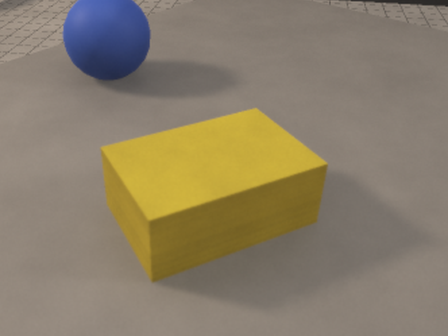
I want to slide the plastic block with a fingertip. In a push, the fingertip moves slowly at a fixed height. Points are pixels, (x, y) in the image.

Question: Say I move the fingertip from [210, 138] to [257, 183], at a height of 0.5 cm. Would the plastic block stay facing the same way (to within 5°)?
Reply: No.
